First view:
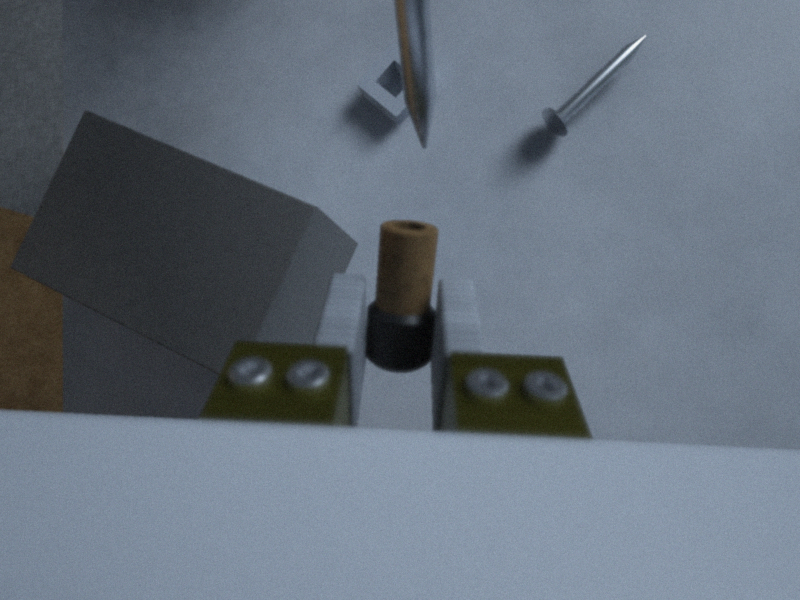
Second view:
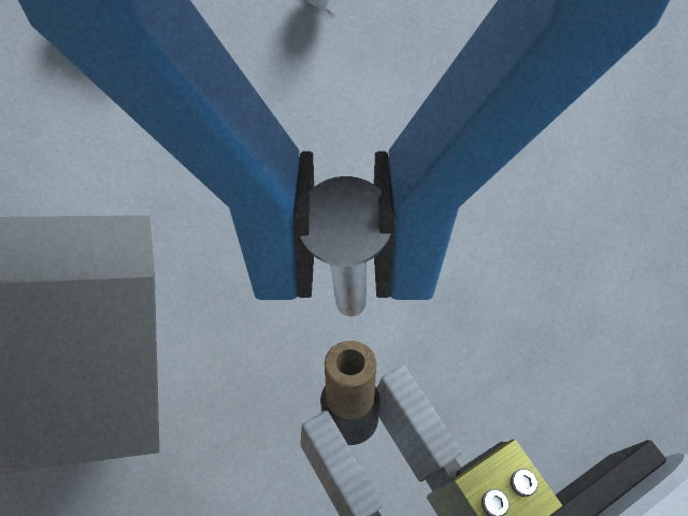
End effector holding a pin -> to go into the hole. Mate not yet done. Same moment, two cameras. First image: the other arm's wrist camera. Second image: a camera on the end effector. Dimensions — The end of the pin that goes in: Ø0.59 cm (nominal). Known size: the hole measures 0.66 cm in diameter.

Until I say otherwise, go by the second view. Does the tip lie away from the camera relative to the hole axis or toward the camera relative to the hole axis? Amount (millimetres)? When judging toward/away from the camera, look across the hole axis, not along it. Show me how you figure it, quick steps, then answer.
The second view: tip at [351, 314], hole at [350, 362]
The first view: tip at [424, 147], hole at [409, 226]
Let g be the gap along the axis, d the offset away from the second view's camera, and s the offset to the right in the second view
s ≈ 0.2 mm
In the second view it looks 9.7 mm out along the axis: 0.5 g + 0.87 d = 9.7
In the first view it looks 15.1 mm out along the axis: 0.98 g + 0.19 d - 0.11 s = 15.1
Solving: g = 14.9 mm, d = 2.6 mm
Answer: away, 2.6 mm

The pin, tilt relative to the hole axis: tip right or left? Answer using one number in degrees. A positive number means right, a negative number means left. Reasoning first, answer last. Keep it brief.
Tip at [351, 314]
30 mm back along its center line: [348, 262]
If it were straight, that would be at [352, 213]
The difference has a component of 4.3 px left
At about 6.08 px/mm, that's 4.3 / 6.08 = 0.7 mm
Its tail end leans asin(0.7 / 30) = 1° that way, so its tip points right
Answer: 1

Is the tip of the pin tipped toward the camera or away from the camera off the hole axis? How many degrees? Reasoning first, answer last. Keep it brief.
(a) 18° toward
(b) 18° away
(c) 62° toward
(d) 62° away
If it were straight, the pin would be seen about 34° from end-on
It's seen about 16° from end-on
Its tail end leans 34 - 16 = 18° toward the camera, so its tip points away from the camera
Answer: b

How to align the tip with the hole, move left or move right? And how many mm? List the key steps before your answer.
Tip at [351, 314], hole at [350, 362]
Gap along the axis ≈ 15.0 mm
Pushed straight in, it lands at [351, 352]
Its miss has a component of 0.9 px right
Scale that way ≈ 4.45 px/mm
Offset = 0.9 / 4.45 = 0.2 mm
Answer: left, 0.2 mm
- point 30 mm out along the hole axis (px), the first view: [424, 60]
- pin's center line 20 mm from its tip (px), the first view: [414, 31]
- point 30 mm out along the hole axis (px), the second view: [351, 280]
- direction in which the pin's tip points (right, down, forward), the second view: [0.03, 0.37, 0.93]
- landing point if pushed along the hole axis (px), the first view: [417, 224]

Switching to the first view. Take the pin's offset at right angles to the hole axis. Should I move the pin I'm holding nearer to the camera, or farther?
I should move it nearer.

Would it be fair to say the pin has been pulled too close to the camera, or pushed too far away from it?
pushed

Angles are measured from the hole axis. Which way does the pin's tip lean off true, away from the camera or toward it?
Away

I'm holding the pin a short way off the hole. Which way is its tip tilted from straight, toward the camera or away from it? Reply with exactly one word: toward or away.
away
